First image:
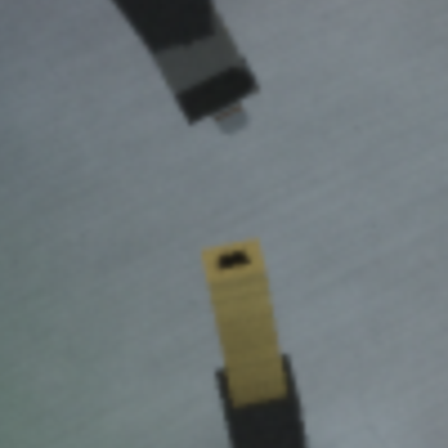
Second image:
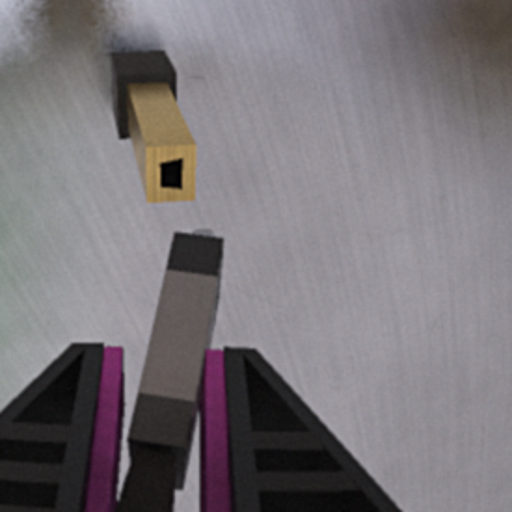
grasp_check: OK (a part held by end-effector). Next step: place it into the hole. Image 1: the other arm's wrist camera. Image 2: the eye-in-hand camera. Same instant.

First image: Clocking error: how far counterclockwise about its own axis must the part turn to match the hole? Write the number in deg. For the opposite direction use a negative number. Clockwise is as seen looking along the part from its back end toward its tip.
-0.3
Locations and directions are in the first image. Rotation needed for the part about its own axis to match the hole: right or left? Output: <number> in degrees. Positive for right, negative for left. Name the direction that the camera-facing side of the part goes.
-0.3
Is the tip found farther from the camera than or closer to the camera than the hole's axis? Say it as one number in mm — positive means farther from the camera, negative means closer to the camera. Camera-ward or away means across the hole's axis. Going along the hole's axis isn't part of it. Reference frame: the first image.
0.3
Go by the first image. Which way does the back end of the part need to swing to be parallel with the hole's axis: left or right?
right
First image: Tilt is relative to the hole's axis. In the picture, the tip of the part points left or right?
right
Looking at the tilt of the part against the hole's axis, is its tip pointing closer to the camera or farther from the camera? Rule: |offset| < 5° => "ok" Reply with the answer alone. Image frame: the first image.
closer
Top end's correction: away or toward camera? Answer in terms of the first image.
toward
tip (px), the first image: (238, 129)
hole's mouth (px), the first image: (233, 259)
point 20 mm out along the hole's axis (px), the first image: (216, 170)
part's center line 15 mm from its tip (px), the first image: (193, 48)
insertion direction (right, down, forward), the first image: [0.08, 0.54, 0.84]
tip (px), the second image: (203, 236)
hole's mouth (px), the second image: (171, 174)
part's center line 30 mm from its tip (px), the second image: (157, 464)
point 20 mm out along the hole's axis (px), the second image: (193, 238)
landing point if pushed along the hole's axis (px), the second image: (171, 148)
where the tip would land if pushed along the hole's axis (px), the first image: (259, 253)
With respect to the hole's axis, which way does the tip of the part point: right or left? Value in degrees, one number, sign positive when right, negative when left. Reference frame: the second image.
22.2
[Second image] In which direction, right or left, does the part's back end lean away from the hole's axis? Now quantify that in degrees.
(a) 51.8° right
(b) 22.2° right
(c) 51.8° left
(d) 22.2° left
d
